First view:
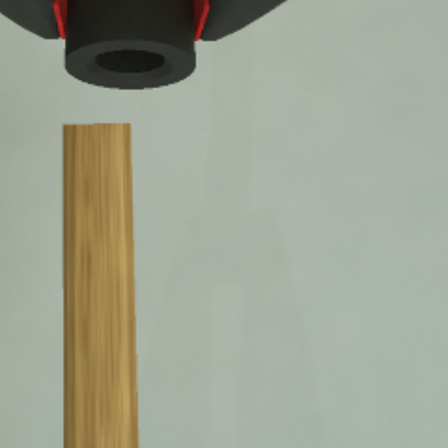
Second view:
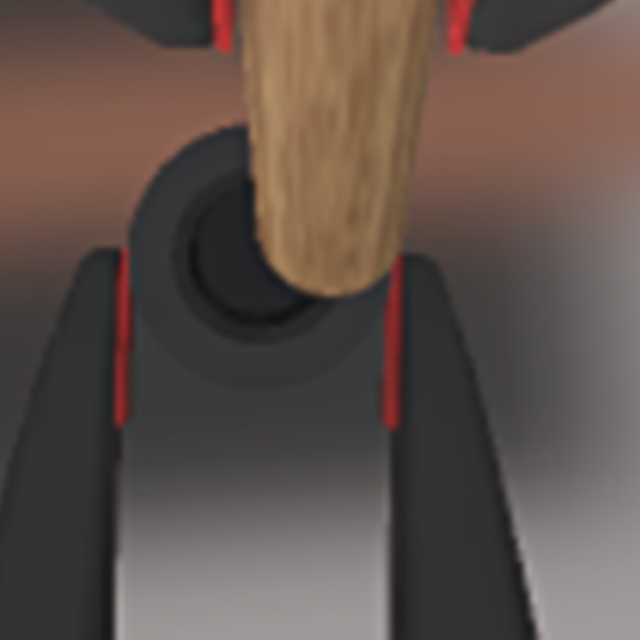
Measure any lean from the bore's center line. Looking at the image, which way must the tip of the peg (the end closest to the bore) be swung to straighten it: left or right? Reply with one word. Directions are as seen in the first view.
right
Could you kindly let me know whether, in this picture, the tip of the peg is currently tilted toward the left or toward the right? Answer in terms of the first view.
The tip is tilted toward the left.
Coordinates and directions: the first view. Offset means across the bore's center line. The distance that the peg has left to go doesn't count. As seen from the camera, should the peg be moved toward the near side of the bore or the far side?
near
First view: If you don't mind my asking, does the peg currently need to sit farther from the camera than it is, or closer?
closer
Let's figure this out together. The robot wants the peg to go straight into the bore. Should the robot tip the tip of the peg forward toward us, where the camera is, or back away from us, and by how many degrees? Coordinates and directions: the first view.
Back away from us, 16 degrees.
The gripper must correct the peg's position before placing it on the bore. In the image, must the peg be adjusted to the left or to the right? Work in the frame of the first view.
To the right
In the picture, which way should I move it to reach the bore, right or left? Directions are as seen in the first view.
right
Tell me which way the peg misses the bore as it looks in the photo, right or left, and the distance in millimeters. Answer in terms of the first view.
Left, 7.9 millimeters
